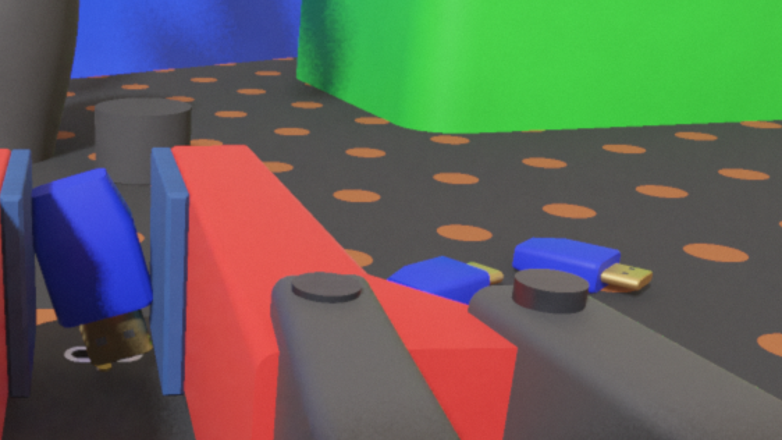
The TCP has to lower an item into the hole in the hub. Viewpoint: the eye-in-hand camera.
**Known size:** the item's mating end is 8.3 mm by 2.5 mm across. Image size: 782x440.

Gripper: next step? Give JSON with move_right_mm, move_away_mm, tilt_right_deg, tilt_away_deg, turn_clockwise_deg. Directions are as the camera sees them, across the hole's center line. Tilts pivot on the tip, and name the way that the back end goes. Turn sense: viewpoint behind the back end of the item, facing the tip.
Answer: {"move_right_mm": -2.4, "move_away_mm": 5.5, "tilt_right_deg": 16, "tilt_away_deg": 0, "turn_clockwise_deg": 1}
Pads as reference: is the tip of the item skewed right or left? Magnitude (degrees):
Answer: 16° right
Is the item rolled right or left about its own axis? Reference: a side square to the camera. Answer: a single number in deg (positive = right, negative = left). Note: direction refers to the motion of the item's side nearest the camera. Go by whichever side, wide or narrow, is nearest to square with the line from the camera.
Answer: -5
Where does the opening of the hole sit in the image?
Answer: [103, 354]
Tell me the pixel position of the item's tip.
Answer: [121, 356]
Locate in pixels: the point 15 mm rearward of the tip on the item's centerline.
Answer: [89, 250]
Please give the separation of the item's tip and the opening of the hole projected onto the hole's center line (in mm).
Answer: 2.3
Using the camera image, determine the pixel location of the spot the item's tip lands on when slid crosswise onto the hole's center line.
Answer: [103, 338]
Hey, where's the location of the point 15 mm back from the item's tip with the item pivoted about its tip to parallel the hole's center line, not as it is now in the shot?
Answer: [122, 246]
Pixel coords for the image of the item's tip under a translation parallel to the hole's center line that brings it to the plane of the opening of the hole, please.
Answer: [121, 372]
